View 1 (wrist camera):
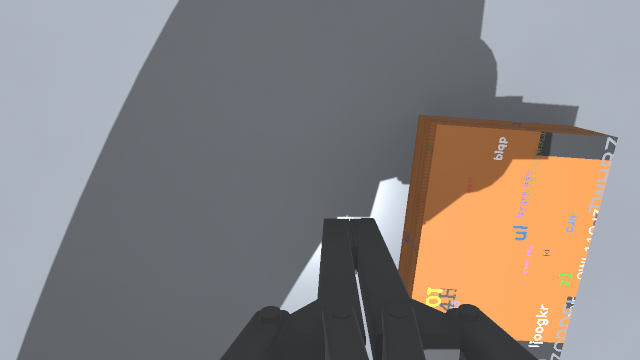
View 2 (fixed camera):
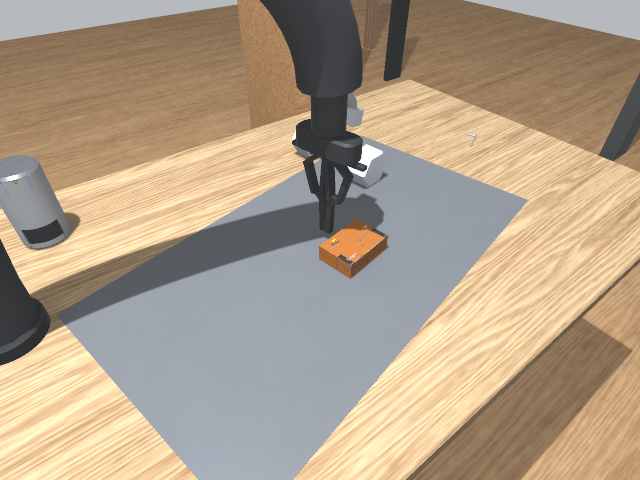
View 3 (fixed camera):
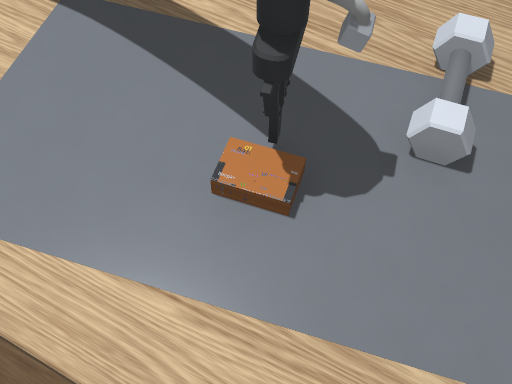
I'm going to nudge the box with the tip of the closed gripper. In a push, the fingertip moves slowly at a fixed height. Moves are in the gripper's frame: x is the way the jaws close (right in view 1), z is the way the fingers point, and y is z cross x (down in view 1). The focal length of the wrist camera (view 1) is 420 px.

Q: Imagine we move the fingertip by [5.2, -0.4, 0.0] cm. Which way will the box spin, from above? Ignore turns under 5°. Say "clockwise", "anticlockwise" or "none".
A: clockwise

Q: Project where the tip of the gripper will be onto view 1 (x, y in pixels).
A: [493, 219]

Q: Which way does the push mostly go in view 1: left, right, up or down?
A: right

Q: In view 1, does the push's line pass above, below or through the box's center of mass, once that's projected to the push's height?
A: Above it
